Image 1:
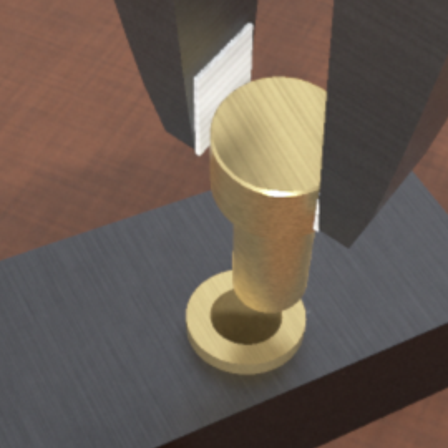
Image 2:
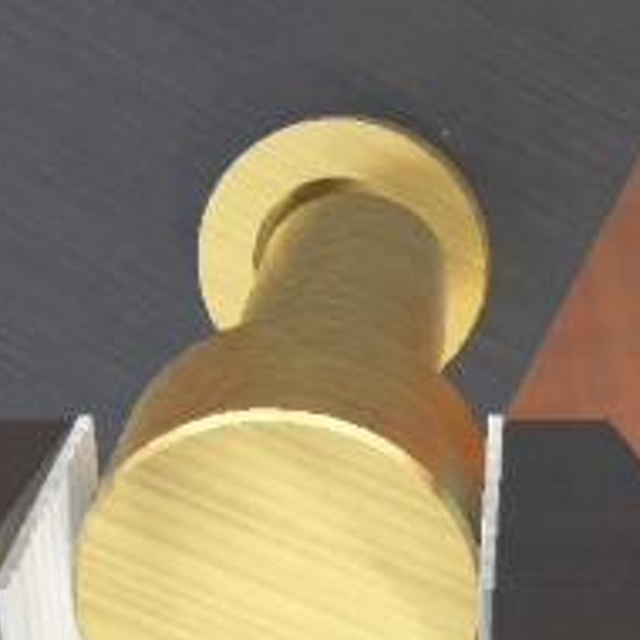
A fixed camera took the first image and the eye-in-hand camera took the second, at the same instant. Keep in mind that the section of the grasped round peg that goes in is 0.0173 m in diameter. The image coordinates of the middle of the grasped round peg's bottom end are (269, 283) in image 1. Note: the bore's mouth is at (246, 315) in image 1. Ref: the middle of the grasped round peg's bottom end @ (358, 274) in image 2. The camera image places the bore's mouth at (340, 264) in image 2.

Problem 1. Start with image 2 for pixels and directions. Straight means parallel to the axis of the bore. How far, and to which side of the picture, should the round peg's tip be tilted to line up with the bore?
6° to the right

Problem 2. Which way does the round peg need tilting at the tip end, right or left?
Right

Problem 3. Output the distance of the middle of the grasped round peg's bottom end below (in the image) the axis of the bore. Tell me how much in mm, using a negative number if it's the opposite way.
-1.8

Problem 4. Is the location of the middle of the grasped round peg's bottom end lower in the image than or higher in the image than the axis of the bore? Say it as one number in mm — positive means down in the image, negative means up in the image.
-1.8

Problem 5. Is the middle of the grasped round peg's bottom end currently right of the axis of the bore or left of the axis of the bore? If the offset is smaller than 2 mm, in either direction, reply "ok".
right

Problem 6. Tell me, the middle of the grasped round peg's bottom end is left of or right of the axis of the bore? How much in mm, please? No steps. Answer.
right, 4.5 mm

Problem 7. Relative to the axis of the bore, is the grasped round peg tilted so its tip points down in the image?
no

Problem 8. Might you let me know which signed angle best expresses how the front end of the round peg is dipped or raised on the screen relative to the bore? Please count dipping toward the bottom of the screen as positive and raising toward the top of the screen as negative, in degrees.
-10°
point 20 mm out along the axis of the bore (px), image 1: (250, 262)
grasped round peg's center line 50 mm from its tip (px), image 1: (280, 163)
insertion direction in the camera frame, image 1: [-0.12, 0.62, 0.77]
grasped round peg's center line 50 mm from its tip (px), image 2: (295, 530)
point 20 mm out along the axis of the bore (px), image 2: (295, 306)
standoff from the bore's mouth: 14.1 mm
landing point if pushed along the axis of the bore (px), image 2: (385, 247)
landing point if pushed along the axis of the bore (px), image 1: (266, 319)
